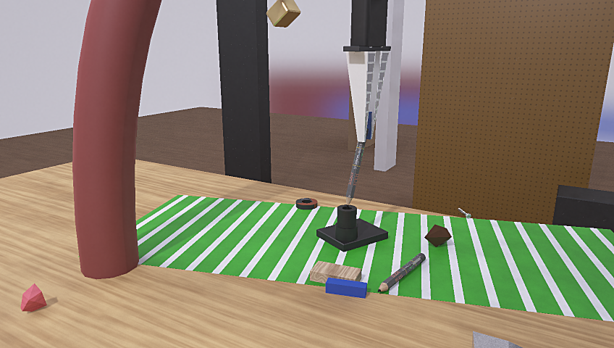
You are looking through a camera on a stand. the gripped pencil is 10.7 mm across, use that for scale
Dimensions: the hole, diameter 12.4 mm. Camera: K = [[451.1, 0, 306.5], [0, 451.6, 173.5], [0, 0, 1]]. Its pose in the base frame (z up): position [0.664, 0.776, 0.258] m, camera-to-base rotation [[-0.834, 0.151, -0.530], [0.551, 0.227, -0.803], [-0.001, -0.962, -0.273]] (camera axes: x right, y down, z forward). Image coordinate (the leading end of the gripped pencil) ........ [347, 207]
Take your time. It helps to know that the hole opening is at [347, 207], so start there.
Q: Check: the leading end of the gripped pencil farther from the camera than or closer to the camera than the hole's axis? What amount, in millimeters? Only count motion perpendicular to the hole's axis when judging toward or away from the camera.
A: Hard to tell from this view: somewhere between 11.0 mm closer and 5.0 mm farther. A closer look or another angle would help.
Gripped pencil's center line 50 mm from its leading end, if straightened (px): [348, 170]
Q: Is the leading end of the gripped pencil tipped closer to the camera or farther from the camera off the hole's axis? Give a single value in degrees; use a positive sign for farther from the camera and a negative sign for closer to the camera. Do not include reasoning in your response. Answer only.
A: -15
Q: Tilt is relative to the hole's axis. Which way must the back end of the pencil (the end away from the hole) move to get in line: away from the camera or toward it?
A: Toward it
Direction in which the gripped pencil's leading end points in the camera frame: [-0.21, 0.98, 0.04]
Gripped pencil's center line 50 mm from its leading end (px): [355, 170]
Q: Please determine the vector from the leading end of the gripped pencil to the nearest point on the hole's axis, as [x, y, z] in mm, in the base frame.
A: [1.1, 1.3, 0.0]
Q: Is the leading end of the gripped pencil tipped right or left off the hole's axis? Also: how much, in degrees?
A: Left, 11°
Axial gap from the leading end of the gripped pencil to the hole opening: 0.3 mm
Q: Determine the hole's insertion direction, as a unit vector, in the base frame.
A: [0.00, 0.00, -1.00]
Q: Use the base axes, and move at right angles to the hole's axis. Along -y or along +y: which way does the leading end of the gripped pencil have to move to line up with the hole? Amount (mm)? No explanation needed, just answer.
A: +y, 1.3 mm
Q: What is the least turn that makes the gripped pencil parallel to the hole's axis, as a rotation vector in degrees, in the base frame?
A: [-4, 18, 0]
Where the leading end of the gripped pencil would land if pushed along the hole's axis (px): [347, 207]
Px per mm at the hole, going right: 0.8
